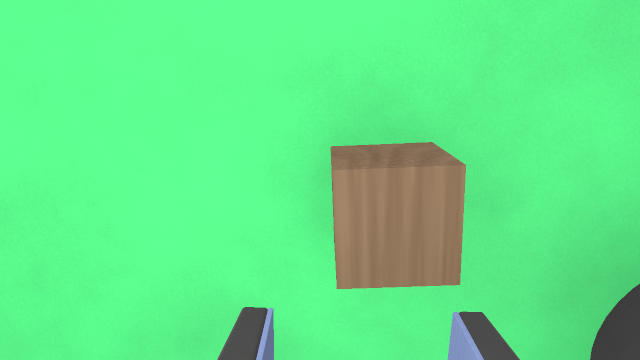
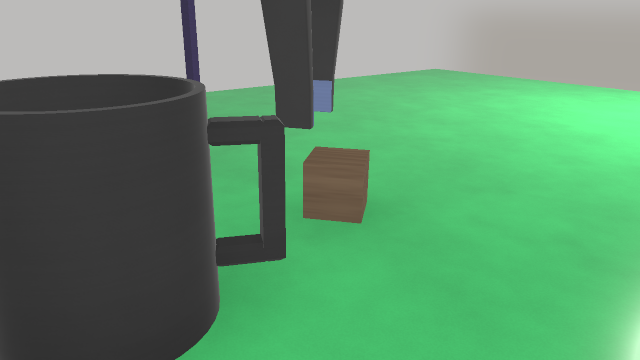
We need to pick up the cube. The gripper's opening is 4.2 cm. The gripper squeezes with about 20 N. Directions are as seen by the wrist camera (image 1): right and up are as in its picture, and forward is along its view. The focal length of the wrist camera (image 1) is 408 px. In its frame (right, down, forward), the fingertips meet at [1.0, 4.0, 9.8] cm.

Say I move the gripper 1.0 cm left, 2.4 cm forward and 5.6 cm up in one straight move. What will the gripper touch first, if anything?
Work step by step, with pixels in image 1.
Path of the gripper's tip: [361, 346] to [320, 128]
Height above the table: 5.4 cm to 1.7 cm
After 3.2 cm, a finger hits the cube at [418, 187].
Answer: The cube
